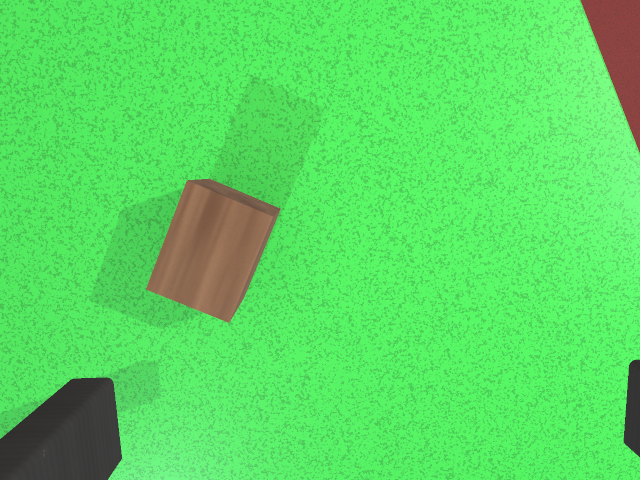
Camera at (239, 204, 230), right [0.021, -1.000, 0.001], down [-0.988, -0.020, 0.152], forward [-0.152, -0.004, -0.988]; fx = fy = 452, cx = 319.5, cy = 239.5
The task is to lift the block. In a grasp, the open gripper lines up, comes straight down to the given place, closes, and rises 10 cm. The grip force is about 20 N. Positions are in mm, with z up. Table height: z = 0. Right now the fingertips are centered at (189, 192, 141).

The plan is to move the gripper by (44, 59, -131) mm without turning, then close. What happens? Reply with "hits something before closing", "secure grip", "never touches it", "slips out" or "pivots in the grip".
slips out

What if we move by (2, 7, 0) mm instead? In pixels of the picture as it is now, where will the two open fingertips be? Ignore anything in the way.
(85, 411) and (592, 394)

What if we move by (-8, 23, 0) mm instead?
(15, 452) and (514, 435)

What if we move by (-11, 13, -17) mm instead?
(98, 420) and (521, 406)

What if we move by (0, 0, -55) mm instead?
(191, 329) and (514, 318)

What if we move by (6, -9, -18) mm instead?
(185, 359) and (615, 344)
